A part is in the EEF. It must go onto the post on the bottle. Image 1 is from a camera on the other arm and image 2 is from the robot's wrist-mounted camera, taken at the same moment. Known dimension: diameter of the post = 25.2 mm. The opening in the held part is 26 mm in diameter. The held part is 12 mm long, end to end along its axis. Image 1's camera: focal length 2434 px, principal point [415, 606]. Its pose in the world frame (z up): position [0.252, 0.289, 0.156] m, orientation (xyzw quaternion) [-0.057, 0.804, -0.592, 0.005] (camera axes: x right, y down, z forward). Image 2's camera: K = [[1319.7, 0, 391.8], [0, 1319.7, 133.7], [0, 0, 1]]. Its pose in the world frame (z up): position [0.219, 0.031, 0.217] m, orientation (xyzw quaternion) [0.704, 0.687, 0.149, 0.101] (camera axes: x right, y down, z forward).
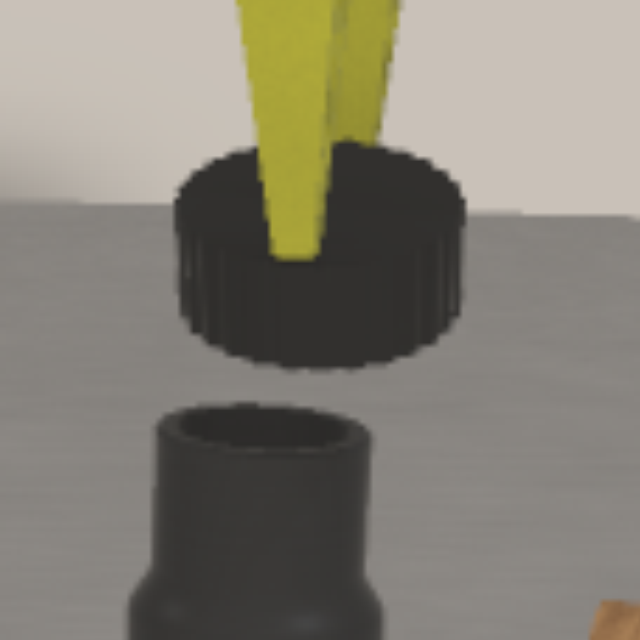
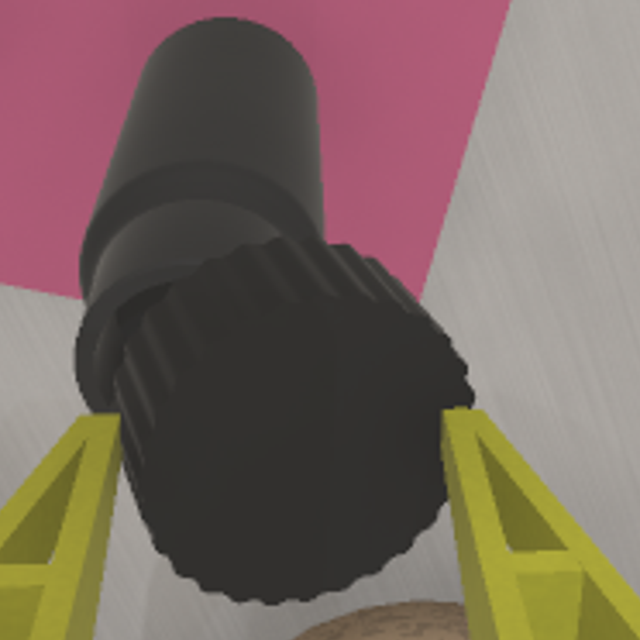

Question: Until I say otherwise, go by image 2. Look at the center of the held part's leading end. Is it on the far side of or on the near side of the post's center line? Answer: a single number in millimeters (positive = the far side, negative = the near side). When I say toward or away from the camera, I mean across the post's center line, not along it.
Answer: -8.2
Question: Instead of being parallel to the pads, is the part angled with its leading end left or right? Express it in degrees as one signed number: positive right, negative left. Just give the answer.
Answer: -18
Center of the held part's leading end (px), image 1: [320, 300]
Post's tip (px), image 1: [264, 427]
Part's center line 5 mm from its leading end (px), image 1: [320, 259]
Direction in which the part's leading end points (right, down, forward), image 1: [-0.01, 0.82, 0.57]
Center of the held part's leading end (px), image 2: [274, 386]
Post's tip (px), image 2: [191, 365]
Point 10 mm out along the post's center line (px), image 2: [184, 416]
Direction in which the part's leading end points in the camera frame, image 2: [-0.37, -0.33, 0.87]
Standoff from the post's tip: 16.8 mm
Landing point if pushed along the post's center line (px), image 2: [276, 303]
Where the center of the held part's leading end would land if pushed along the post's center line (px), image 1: [313, 451]
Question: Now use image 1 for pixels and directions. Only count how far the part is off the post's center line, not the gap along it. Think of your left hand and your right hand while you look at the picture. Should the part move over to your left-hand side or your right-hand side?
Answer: It should move over to the left-hand side.
